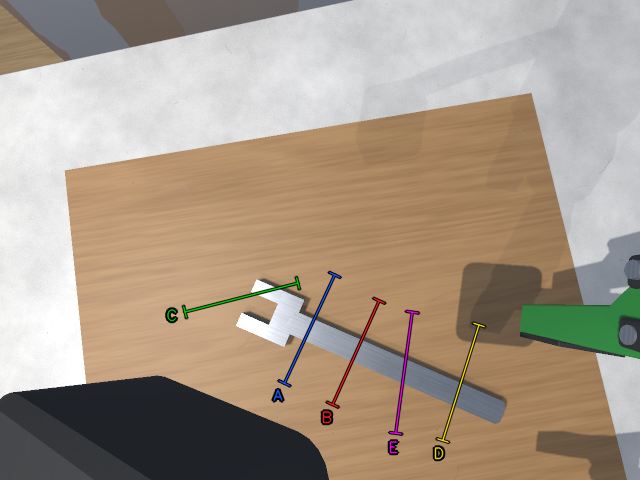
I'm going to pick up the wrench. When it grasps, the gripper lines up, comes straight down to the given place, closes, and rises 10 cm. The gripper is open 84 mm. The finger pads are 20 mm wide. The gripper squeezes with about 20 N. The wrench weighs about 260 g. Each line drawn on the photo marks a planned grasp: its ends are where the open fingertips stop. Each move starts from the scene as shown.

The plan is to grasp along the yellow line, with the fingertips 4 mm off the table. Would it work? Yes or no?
Yes

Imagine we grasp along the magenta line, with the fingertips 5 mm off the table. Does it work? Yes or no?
Yes
